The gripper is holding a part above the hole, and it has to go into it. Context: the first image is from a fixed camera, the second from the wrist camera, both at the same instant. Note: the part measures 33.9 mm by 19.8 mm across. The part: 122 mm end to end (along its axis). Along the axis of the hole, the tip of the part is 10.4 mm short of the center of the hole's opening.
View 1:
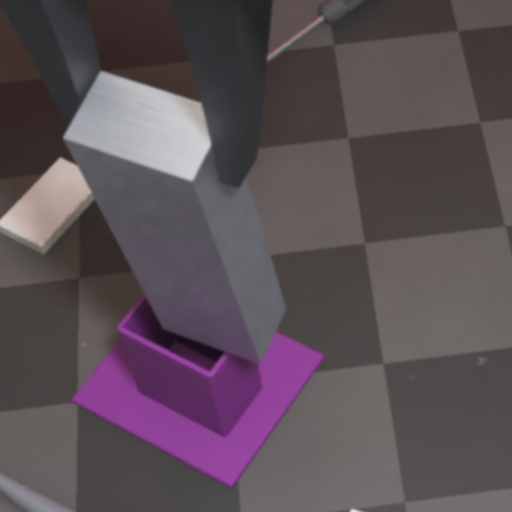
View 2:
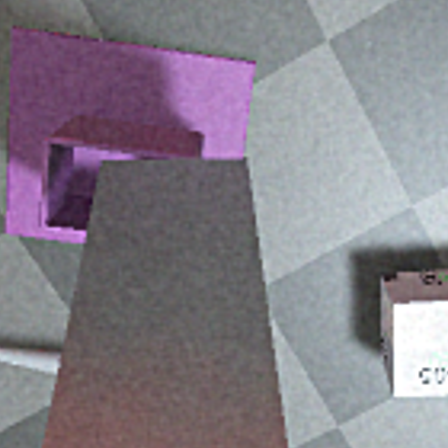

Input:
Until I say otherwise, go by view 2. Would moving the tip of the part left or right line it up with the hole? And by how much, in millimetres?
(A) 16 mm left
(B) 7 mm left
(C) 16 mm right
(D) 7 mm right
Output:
A
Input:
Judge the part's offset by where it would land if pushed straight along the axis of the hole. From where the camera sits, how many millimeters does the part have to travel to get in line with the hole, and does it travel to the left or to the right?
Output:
16 mm, to the left
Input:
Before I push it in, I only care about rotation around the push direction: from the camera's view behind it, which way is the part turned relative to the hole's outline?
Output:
Counterclockwise
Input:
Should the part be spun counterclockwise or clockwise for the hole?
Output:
Clockwise
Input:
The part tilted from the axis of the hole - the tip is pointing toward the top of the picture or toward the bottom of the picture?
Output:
up
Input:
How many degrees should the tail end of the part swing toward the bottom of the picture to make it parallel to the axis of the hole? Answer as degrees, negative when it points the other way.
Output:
-11.4
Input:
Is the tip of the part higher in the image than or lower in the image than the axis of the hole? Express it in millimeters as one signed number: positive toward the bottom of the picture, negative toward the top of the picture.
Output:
-1
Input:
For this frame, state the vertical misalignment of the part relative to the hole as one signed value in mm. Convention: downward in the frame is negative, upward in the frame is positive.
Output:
+1 mm
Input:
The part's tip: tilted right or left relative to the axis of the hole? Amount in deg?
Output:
3.2° left
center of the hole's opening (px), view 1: (183, 325)
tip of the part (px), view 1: (224, 318)
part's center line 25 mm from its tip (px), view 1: (211, 287)
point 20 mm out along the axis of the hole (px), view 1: (174, 289)
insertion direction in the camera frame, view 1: [0.04, 0.63, 0.77]
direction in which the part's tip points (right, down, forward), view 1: [0.06, 0.46, 0.89]
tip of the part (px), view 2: (176, 198)
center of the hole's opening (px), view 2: (117, 194)
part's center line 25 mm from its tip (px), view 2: (175, 246)
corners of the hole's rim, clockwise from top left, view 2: (49, 142), (191, 162), (182, 244), (45, 225)
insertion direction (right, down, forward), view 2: [-0.02, -0.38, 0.92]
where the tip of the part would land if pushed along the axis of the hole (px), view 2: (179, 189)
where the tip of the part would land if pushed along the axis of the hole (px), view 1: (228, 336)
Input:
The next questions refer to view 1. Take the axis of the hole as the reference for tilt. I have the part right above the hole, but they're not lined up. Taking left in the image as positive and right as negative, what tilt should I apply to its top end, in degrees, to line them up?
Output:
-4.4°
